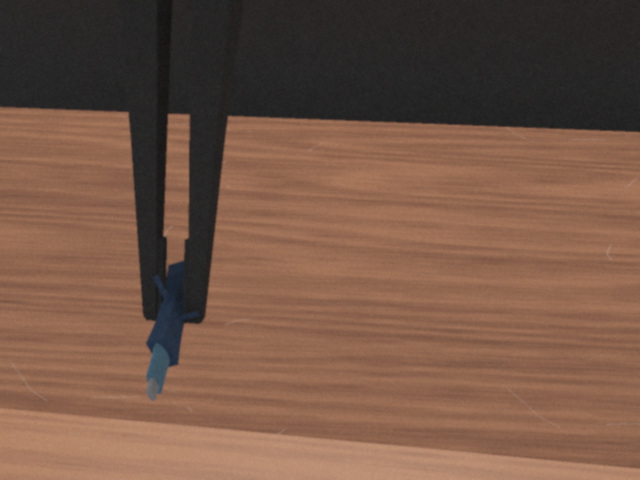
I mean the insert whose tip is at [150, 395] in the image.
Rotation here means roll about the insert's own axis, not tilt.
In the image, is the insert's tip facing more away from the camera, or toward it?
toward
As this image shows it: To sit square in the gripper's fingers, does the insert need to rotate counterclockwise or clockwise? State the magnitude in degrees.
18 degrees clockwise
